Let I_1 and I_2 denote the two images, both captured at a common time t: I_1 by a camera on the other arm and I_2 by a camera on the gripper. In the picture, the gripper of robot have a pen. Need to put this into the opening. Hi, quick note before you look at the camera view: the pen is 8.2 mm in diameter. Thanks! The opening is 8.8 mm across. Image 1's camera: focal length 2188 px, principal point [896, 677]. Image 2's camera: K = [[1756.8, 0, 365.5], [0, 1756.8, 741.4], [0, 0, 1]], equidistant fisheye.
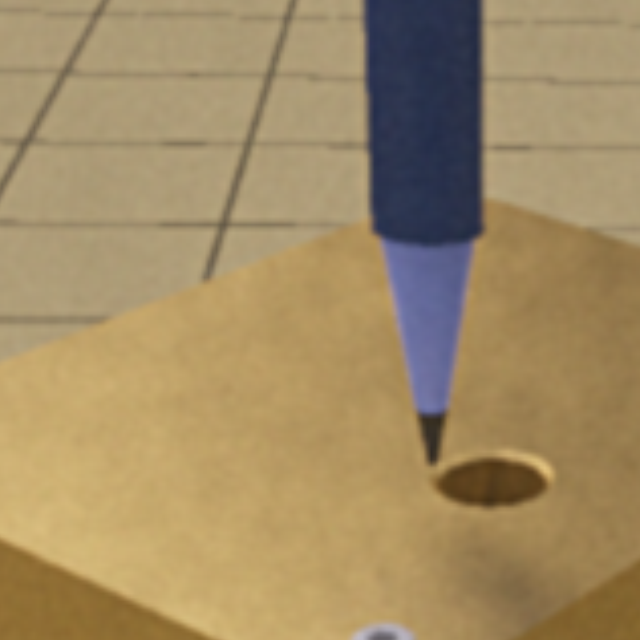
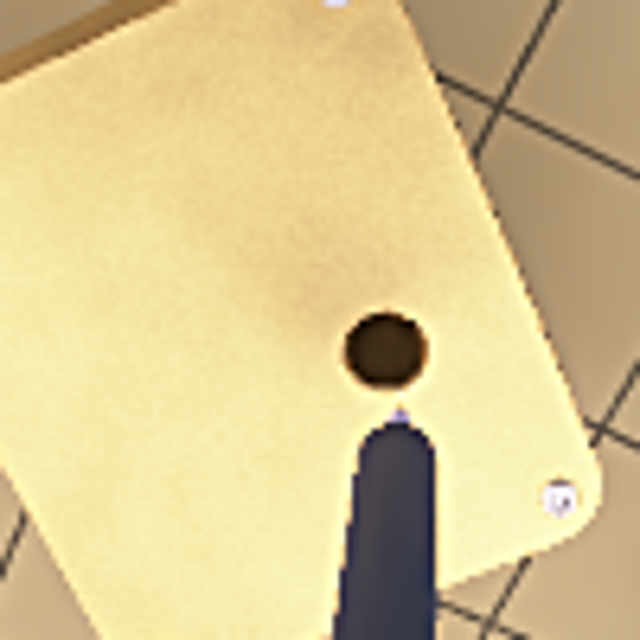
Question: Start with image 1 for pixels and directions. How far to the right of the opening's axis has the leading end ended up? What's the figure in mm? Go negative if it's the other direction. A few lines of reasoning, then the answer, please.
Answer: Leading end at [432, 463], opening at [492, 477]
Gap along the axis ≈ 3.3 mm
Pushed straight in, it lands at [435, 501]
Its miss has a component of 58.4 px to the left
Scale that way ≈ 12.93 px/mm
Offset = 58.4 / 12.93 = 4.5 mm
Answer: -4.5

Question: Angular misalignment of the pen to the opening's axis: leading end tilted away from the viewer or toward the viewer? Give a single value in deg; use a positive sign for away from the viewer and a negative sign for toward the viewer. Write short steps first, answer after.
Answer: Leading end at [432, 463]
30 mm back along its center line: [424, 70]
If it were straight, that would be at [409, 80]
The difference has a component of 11.9 px away from the viewer
At about 4.61 px/mm, that's 11.9 / 4.61 = 2.6 mm
Its rear end leans asin(2.6 / 30) = 5° that way, so its leading end points toward the viewer
Answer: -5

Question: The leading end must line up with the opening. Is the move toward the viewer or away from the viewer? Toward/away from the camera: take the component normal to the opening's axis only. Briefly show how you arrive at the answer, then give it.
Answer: Image 1: leading end at [432, 463], opening at [492, 477]
Image 2: leading end at [400, 409], opening at [385, 352]
Let g be the gap along the axis, d the offset away from image 1's camera, and s the offset to the right in image 1
s ≈ -4.5 mm
In image 1 it looks 1.2 mm out along the axis: 0.88 g + 0.47 d + 0.01 s = 1.2
In image 2 it looks 0.8 mm across the axis (right is positive): -0.87 d + 0.5 s = 0.8
Solving: g = 3.3 mm, d = -3.5 mm
Answer: Away

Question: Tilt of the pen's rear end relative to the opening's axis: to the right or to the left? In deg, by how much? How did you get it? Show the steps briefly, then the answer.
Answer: Leading end at [432, 463]
30 mm back along its center line: [424, 70]
If it were straight, that would be at [409, 80]
The difference has a component of 15.2 px to the right
At about 14.58 px/mm, that's 15.2 / 14.58 = 1.0 mm
Its rear end leans asin(1.0 / 30) = 2° that way, so its leading end points to the left
Answer: Right, 2°
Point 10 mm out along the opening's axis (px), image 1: [487, 363]
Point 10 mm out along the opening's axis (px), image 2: [389, 382]
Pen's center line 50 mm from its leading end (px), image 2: [388, 576]
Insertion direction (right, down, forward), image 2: [-0.03, -0.52, 0.86]
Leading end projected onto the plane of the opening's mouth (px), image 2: [398, 399]

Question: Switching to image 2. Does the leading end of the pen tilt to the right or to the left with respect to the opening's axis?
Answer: Right

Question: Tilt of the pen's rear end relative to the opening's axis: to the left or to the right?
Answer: Left

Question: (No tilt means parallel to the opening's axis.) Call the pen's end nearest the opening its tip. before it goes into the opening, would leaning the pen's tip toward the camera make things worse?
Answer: no

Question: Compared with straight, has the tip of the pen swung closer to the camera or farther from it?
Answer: farther
